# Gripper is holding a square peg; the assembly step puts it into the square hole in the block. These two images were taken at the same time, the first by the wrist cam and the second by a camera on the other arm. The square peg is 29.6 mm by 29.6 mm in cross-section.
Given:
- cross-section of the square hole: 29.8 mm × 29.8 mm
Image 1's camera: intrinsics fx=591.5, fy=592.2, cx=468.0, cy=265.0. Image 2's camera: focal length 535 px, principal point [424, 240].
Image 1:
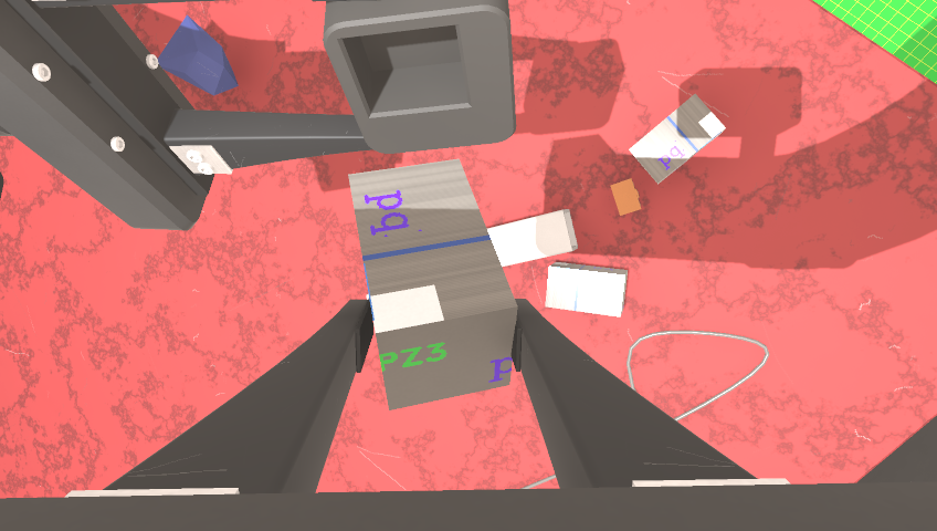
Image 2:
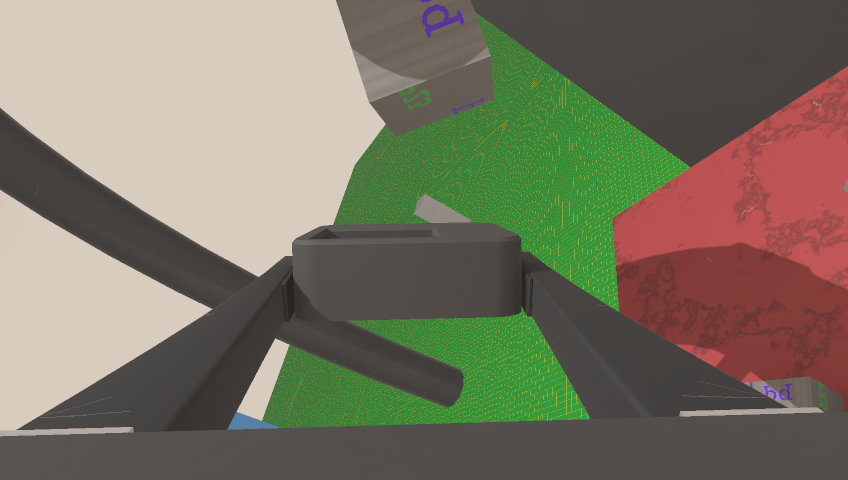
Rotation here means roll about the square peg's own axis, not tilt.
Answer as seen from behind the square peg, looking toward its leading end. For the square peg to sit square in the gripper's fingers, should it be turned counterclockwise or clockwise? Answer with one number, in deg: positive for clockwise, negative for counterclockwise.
2
